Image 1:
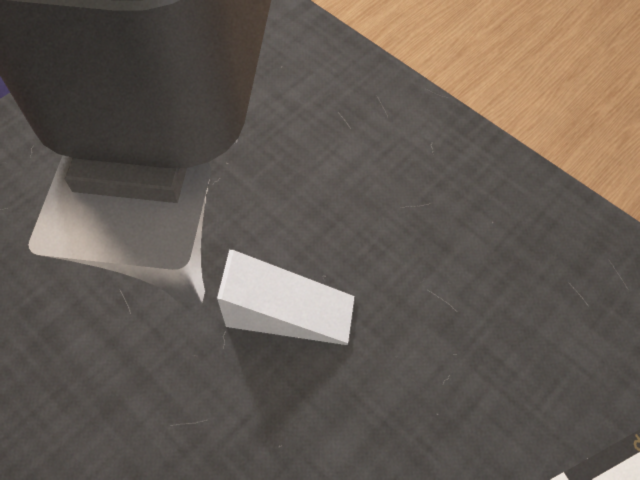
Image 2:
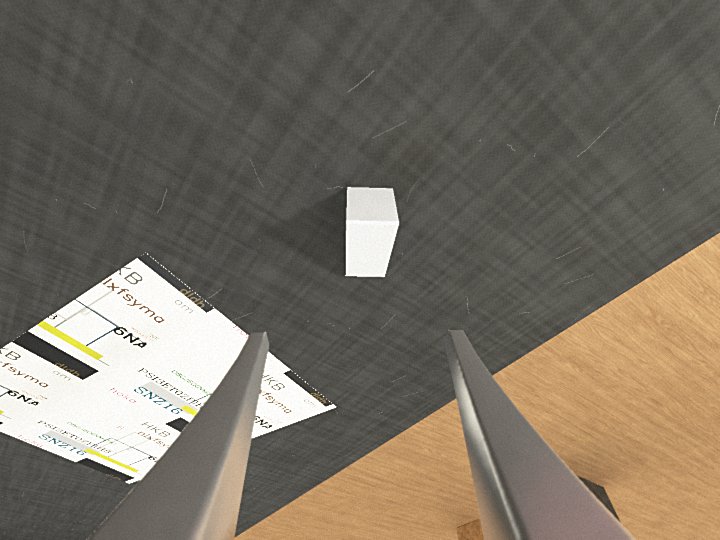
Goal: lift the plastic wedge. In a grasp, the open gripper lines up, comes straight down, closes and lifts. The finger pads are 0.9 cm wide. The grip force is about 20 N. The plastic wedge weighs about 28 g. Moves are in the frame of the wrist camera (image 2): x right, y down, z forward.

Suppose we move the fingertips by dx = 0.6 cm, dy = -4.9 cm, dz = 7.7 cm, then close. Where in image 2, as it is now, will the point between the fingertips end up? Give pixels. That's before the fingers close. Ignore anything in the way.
(369, 223)

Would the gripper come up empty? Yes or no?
No
